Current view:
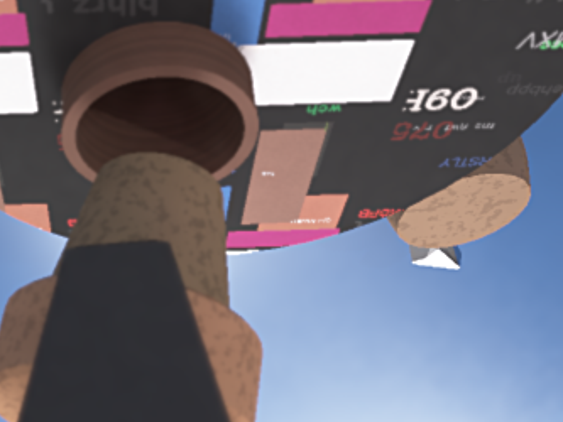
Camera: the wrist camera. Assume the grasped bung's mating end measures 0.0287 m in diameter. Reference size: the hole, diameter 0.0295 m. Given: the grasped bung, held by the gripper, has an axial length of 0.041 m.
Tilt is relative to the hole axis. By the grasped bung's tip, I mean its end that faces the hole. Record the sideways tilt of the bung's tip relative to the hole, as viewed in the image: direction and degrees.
Right, 12°
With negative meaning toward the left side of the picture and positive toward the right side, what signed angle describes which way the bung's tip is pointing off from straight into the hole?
+12°
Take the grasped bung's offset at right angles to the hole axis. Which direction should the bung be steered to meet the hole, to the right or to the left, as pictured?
It should be steered to the right.
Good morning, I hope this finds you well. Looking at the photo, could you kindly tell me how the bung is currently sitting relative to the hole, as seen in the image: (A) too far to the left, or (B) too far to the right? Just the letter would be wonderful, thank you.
A
